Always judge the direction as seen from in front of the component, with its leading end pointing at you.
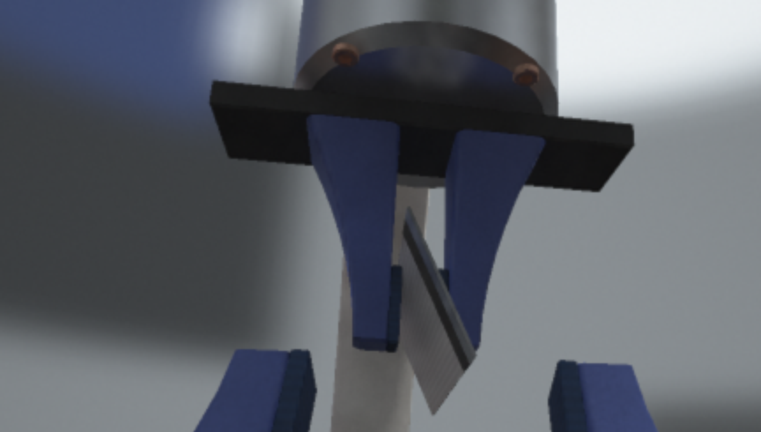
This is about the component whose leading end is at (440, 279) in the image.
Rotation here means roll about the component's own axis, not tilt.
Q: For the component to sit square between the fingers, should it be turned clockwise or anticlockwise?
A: Clockwise
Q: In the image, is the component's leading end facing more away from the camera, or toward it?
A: Toward
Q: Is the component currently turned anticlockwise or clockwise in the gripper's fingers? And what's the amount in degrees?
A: 25 deg anticlockwise
